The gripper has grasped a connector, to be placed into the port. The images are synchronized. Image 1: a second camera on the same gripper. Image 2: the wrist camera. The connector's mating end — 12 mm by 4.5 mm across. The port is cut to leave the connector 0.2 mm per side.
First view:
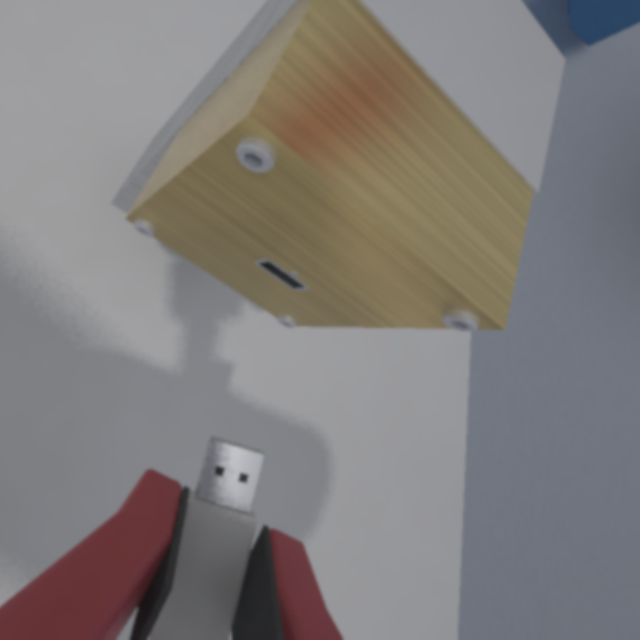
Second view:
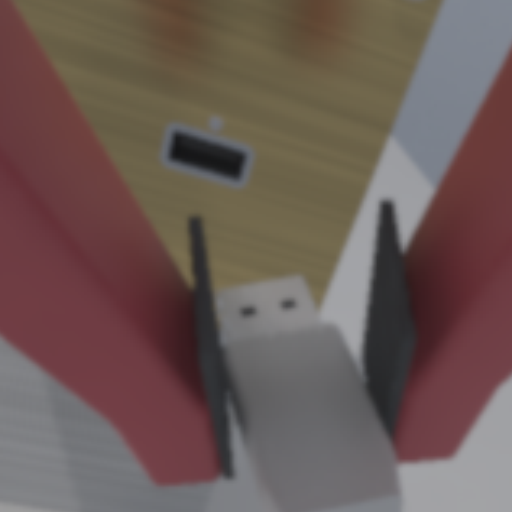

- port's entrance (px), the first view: (281, 275)
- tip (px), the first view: (237, 444)
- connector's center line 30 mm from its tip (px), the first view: (196, 600)
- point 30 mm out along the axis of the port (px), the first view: (232, 388)
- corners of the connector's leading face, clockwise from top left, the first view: (210, 434), (261, 450), (265, 454), (212, 438)
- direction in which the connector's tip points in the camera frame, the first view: [0.28, -0.92, 0.27]
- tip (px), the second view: (259, 295)
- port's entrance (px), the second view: (207, 156)
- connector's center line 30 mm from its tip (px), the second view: (317, 453)
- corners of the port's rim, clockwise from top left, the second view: (173, 129), (248, 152), (240, 182), (166, 159)
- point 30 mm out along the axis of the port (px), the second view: (211, 251)
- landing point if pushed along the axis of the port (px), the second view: (246, 162)
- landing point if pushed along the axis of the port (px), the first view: (302, 287)
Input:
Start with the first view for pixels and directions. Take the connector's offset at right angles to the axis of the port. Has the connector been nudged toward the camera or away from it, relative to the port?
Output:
Away from it
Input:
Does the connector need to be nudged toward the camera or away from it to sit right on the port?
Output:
Toward it
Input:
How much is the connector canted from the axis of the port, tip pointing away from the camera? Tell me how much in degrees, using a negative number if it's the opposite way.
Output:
-7
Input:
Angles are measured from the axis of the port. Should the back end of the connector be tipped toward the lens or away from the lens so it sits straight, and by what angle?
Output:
Toward the lens, 7°
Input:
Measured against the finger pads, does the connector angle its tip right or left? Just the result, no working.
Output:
left
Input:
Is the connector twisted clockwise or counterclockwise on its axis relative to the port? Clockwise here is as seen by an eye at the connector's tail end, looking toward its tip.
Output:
counterclockwise
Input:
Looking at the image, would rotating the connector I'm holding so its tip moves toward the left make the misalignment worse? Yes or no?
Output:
Yes
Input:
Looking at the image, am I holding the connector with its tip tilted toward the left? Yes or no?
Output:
Yes
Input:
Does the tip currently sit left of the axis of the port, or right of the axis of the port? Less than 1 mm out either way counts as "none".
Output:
right
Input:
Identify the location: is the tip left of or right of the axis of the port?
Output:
right
